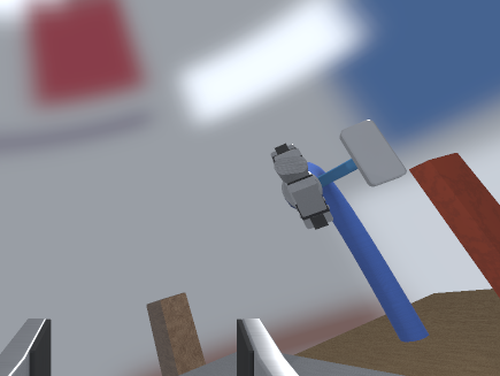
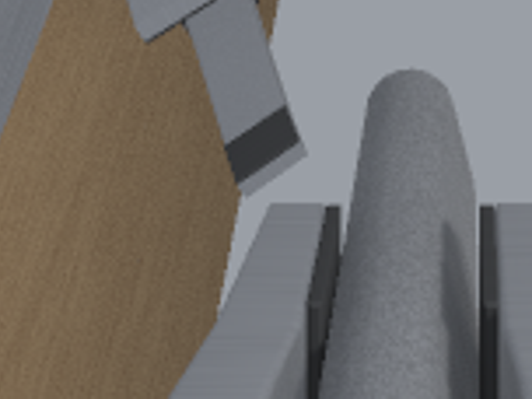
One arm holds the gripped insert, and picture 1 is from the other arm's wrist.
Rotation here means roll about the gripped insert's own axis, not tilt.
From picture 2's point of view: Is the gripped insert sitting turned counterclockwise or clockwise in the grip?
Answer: Counterclockwise
